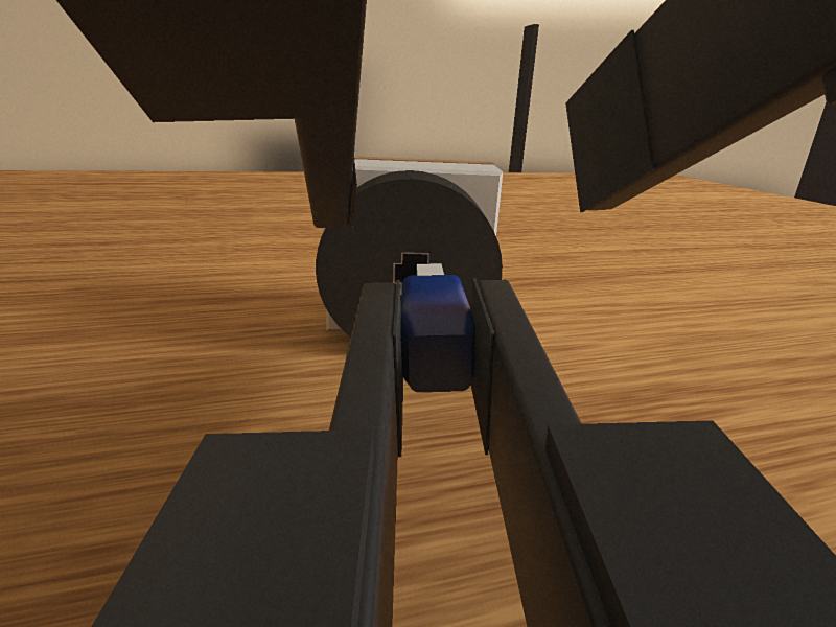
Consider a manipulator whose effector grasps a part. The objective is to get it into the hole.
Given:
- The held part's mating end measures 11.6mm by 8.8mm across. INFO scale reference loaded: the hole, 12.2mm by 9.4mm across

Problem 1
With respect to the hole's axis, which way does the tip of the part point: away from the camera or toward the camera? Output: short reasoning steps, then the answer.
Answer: Tip at (429, 284)
30 mm back along its center line: (434, 324)
If it were straight, that would be at (434, 331)
The difference has a component of 7.1 px toward the camera
At about 4.16 px/mm, that's 7.1 / 4.16 = 1.7 mm
Its back end leans asin(1.7 / 30) = 3° that way, so its tip points away from the camera
So: away
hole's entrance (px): (414, 274)
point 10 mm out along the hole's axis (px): (414, 286)
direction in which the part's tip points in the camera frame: [-0.02, -0.34, 0.94]
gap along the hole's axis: 8.7 mm
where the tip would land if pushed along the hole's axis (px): (428, 274)
